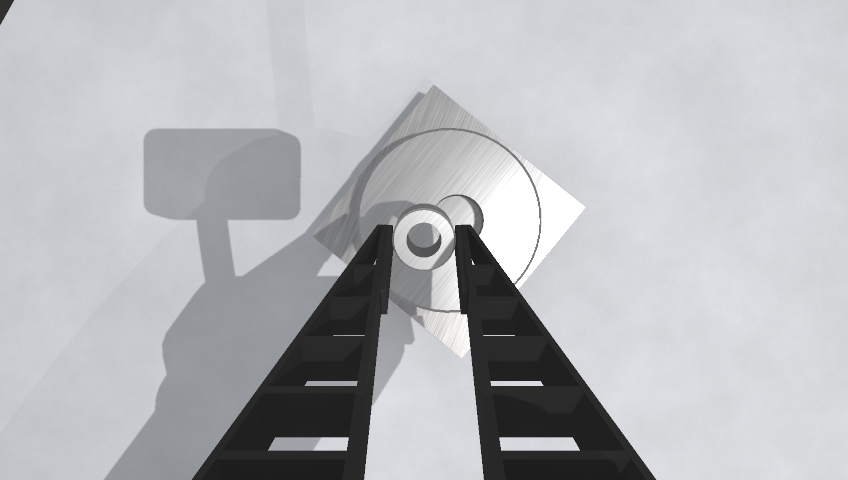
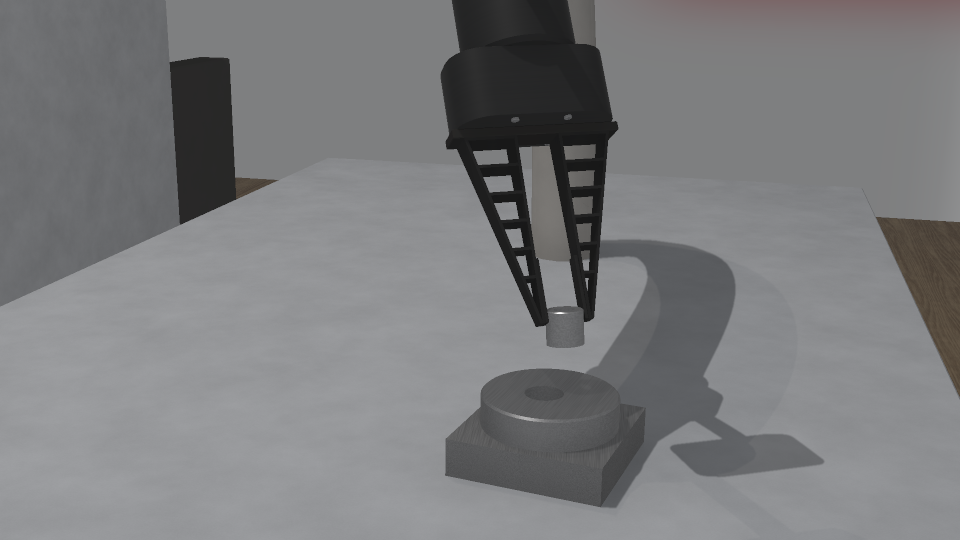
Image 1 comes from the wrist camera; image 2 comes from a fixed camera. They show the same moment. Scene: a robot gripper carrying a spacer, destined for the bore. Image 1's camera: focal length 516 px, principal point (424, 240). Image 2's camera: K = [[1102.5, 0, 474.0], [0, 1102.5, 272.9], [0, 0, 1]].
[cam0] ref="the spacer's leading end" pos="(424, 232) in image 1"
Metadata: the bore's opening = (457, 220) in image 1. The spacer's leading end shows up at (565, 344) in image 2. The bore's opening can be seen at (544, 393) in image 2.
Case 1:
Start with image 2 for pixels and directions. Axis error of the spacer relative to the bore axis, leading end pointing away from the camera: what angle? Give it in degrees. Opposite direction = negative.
-7
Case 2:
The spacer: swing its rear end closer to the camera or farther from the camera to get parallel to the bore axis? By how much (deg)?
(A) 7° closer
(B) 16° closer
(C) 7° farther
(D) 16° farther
A
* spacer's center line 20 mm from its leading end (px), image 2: (564, 311)
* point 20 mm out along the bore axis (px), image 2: (545, 361)
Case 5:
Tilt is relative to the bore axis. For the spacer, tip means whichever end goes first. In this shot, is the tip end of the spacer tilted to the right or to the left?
It's tilted to the right.
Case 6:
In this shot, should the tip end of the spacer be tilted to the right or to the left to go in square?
It should be tilted to the left.
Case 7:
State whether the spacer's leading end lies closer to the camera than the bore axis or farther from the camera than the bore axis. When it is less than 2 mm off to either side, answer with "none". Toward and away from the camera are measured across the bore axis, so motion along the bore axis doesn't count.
farther
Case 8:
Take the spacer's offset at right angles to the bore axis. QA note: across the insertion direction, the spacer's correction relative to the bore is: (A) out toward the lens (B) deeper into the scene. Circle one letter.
A
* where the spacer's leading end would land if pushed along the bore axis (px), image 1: (425, 232)
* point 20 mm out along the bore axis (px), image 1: (459, 219)
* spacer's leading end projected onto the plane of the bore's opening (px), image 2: (563, 387)
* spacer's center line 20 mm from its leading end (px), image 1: (424, 239)
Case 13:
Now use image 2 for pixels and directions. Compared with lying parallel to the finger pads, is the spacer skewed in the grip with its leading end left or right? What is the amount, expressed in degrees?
0°
